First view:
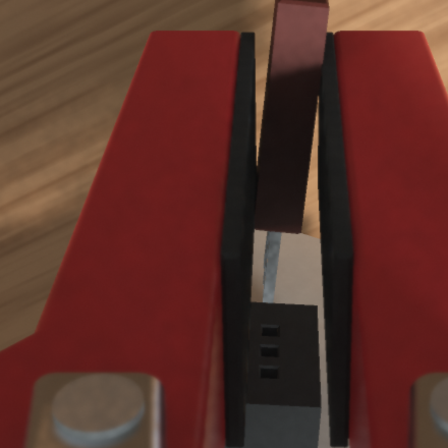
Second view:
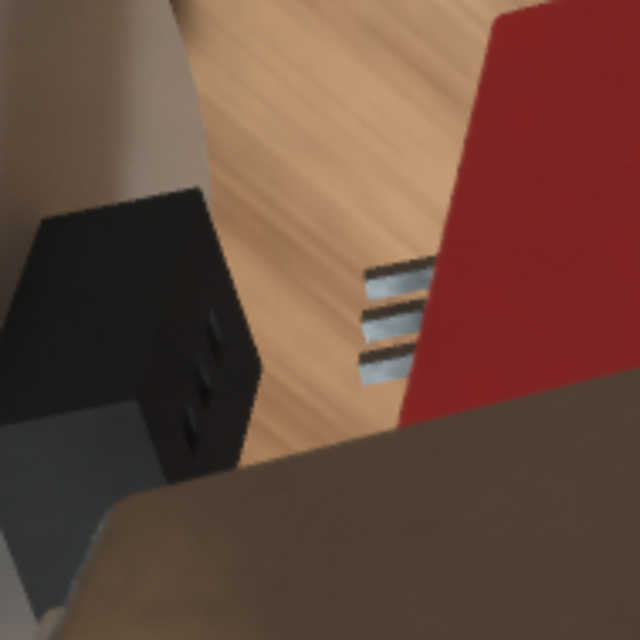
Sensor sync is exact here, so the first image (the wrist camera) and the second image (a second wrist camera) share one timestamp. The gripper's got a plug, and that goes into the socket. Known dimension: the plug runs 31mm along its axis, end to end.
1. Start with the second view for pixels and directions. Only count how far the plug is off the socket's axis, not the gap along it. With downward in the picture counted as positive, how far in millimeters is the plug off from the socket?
-1 mm
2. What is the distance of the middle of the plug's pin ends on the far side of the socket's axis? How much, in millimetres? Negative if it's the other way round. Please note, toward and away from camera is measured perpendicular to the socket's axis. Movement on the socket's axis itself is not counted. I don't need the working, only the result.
1
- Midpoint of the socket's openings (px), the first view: [269, 350]
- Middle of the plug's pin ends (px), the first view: [268, 282]
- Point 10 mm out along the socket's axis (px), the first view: [275, 266]
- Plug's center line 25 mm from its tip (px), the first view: [296, 44]
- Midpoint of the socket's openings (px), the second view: [203, 382]
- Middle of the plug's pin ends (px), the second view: [364, 326]
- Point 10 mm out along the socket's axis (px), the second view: [420, 339]
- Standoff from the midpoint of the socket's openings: 7 mm
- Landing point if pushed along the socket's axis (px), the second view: [203, 358]
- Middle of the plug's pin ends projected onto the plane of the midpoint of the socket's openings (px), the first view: [264, 344]
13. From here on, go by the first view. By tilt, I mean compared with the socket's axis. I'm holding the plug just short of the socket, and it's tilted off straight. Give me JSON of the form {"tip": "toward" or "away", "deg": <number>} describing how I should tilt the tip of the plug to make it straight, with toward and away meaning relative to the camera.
{"tip": "away", "deg": 5}
